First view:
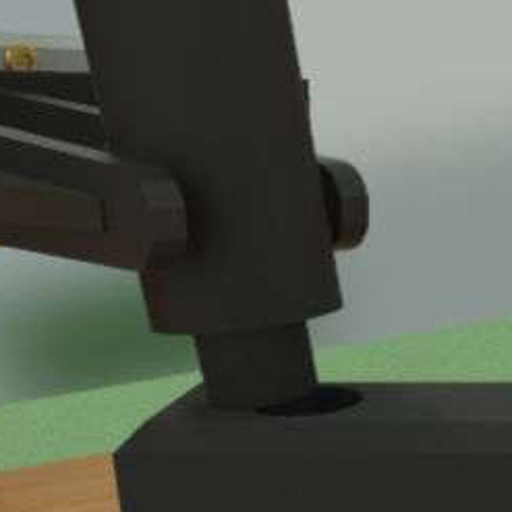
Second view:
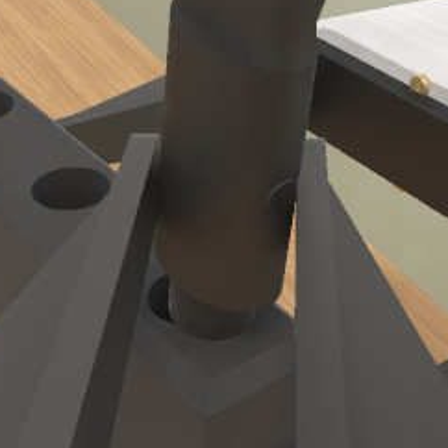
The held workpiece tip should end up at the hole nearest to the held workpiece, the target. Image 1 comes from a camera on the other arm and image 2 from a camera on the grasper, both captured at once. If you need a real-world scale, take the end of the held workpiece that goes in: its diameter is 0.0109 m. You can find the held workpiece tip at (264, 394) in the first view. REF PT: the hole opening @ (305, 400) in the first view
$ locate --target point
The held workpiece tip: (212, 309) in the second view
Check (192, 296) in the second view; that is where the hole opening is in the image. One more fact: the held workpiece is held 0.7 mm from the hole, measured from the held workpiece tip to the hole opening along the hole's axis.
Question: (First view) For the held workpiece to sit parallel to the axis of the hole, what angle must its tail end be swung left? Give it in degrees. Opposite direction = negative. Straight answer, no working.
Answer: -5
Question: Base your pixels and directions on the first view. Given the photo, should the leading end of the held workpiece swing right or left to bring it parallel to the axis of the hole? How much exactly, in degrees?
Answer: Left, 5 degrees
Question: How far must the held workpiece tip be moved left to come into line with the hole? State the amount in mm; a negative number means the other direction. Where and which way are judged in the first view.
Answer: -4.0
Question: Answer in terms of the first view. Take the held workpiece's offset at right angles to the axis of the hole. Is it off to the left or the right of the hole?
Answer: left
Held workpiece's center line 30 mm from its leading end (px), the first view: (200, 87)
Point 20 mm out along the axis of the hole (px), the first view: (287, 201)
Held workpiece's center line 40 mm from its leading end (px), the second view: (243, 26)
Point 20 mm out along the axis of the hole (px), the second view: (193, 161)
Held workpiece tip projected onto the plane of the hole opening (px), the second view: (212, 313)
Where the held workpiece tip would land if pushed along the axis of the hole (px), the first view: (265, 400)
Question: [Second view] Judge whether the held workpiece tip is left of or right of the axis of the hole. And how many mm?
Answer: Right, 2.5 mm
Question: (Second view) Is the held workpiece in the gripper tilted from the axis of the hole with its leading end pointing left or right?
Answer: Left
